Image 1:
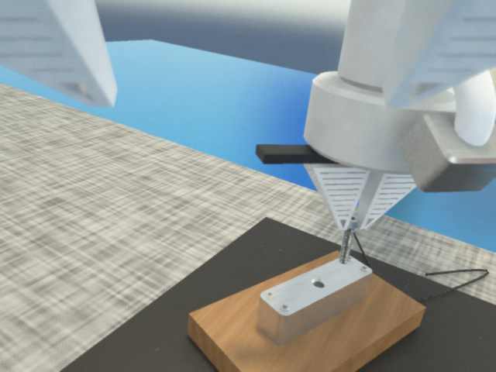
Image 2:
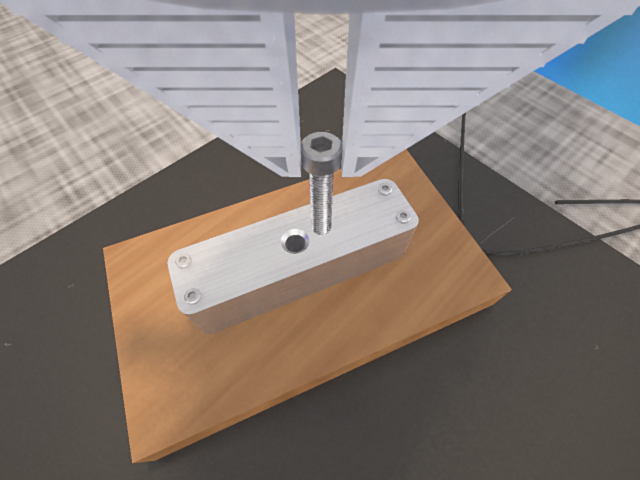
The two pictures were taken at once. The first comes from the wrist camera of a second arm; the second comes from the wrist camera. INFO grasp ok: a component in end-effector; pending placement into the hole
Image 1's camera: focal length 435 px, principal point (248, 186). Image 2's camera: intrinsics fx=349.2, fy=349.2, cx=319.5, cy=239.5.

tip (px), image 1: (343, 261)
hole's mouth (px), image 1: (319, 282)
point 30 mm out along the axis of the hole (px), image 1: (327, 245)
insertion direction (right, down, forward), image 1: [-0.10, 0.90, 0.42]
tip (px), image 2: (321, 227)
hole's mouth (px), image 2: (295, 241)
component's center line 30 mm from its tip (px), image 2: (321, 148)
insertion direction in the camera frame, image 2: [0.00, 0.50, 0.87]
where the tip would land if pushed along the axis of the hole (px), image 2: (321, 260)
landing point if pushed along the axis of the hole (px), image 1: (336, 288)

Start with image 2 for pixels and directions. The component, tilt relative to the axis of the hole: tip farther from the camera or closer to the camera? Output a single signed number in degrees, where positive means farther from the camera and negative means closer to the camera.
-3

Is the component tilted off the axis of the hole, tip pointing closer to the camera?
yes

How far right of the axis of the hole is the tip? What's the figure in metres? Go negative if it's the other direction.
0.0087

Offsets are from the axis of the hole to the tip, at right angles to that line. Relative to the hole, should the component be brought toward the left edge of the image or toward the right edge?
It should be brought toward the left edge.

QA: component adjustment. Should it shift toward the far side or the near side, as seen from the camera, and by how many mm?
Far side, 8.3 mm

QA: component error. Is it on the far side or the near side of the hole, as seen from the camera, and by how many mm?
Near side, 8.3 mm
